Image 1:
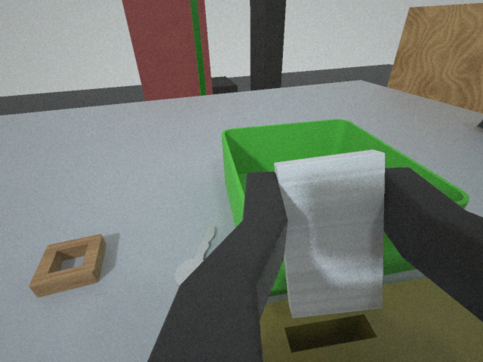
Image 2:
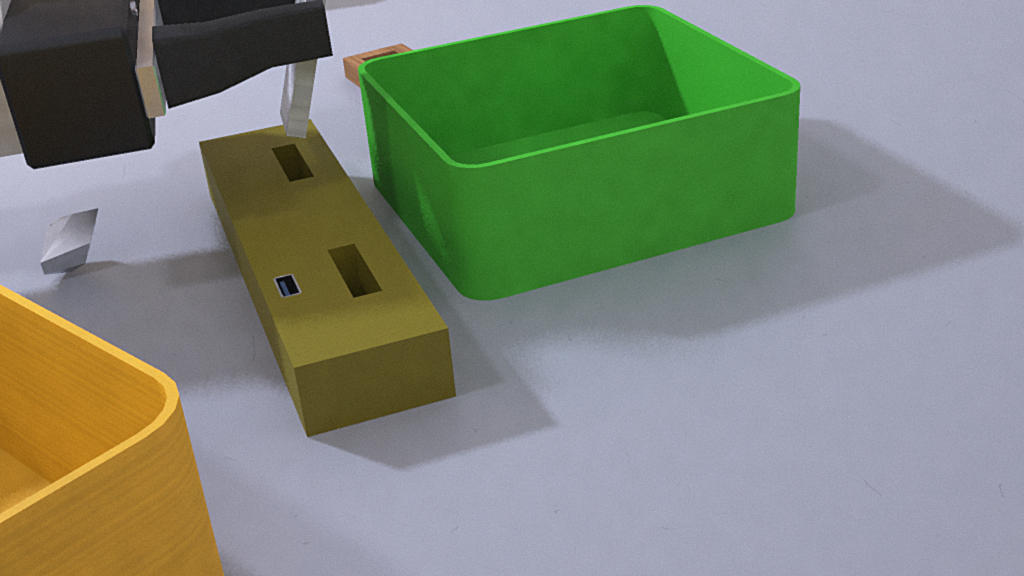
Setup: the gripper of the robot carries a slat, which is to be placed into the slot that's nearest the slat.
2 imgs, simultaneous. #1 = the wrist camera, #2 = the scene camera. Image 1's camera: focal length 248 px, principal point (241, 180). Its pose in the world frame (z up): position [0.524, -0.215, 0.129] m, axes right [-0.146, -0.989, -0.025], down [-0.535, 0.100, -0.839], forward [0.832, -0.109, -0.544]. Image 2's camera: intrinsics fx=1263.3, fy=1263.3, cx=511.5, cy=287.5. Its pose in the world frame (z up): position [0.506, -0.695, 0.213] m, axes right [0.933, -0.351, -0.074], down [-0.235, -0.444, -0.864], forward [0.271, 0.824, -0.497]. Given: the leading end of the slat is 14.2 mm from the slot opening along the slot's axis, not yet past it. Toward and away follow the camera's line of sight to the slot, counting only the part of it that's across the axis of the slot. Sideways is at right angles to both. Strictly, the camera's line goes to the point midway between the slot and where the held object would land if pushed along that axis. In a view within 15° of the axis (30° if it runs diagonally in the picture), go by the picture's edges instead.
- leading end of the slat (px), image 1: (333, 306)
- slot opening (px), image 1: (329, 332)
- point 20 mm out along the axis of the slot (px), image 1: (339, 303)
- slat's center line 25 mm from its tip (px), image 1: (330, 247)
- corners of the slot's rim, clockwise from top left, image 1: (284, 327), (364, 314), (377, 337), (291, 352)
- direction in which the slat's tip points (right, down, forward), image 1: [0.14, 0.95, 0.26]
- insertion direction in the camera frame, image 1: [0.03, 0.84, 0.54]
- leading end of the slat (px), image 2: (292, 125)
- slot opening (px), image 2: (292, 162)
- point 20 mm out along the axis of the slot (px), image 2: (283, 112)
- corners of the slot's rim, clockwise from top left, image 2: (271, 148), (294, 143), (314, 176), (289, 181)
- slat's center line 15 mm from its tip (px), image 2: (297, 86)
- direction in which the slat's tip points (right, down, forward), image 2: [-0.20, 0.92, 0.33]
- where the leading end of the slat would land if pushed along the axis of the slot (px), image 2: (298, 160)
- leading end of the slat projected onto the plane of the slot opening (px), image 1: (327, 326)

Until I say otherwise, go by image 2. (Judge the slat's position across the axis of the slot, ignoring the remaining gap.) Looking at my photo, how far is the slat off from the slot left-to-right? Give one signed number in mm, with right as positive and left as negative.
+2.3 mm

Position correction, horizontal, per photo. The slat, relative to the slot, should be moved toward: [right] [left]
Left

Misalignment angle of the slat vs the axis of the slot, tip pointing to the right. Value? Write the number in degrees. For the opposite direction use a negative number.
-17

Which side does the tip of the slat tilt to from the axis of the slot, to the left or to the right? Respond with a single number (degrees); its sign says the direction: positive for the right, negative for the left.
-17

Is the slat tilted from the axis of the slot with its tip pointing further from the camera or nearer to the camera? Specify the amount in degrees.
nearer, 7°

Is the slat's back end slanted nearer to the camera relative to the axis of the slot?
no

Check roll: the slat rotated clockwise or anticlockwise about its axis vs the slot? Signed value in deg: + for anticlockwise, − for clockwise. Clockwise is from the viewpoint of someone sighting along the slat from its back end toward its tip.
-7

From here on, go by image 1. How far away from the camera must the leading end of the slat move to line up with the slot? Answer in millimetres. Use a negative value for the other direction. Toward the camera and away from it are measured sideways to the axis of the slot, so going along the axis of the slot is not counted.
-1.8

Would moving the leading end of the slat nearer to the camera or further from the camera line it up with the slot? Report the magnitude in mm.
nearer, 1.8 mm
